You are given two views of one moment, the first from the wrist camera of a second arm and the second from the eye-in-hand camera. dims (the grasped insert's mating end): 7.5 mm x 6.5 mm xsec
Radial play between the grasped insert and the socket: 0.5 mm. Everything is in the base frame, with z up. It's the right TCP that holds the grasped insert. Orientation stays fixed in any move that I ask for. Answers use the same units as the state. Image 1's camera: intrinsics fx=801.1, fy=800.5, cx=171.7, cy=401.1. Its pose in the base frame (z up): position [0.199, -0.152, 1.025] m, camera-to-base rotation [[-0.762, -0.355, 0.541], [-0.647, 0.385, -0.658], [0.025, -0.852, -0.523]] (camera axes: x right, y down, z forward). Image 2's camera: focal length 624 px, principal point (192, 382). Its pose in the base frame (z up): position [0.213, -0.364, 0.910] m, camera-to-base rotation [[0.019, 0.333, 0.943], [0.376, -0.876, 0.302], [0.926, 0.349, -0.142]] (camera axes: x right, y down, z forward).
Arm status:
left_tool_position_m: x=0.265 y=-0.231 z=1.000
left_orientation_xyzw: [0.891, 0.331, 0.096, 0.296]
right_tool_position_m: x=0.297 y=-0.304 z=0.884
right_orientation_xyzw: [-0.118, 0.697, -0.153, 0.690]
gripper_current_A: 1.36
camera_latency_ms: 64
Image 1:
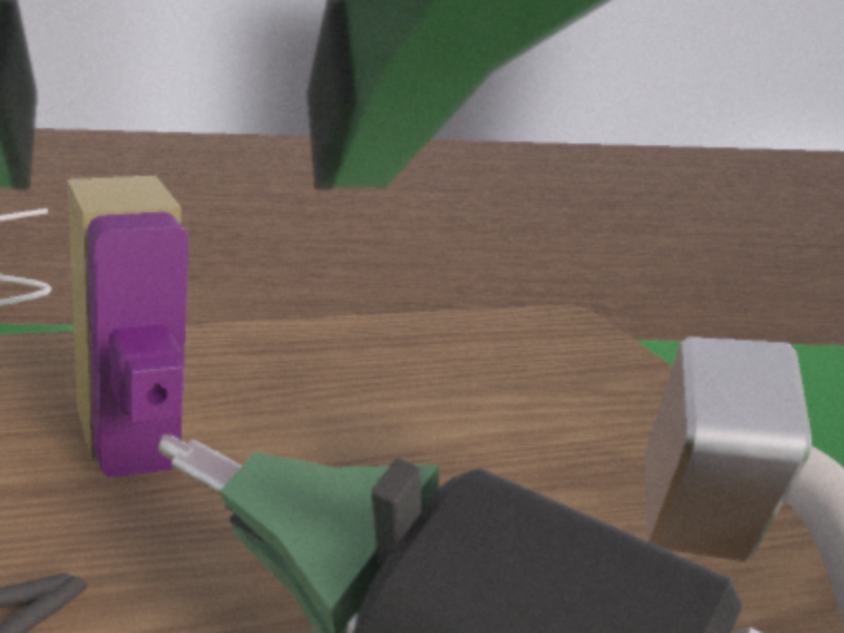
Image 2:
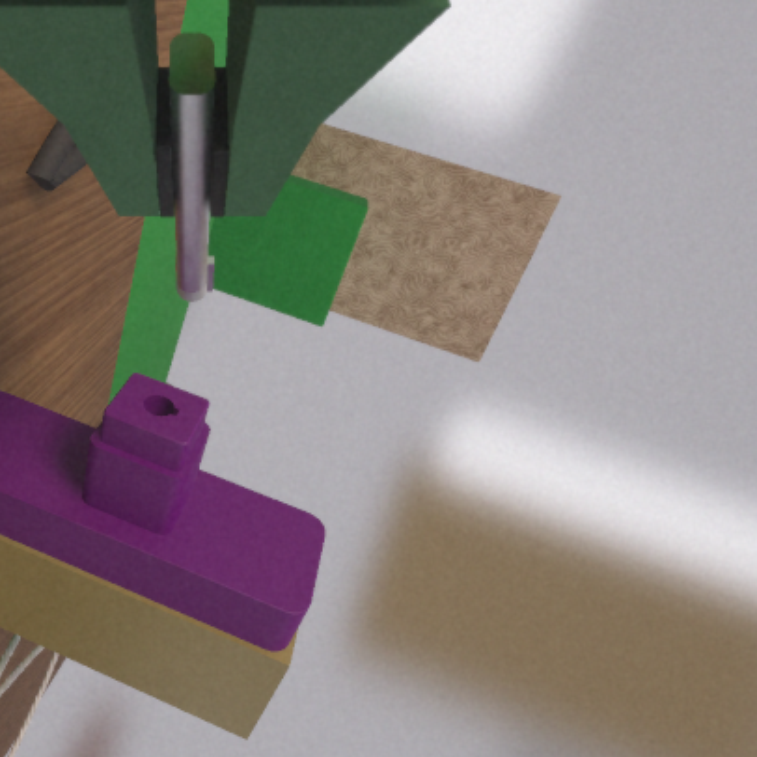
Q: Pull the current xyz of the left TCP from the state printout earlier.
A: x=0.265 y=-0.231 z=1.000
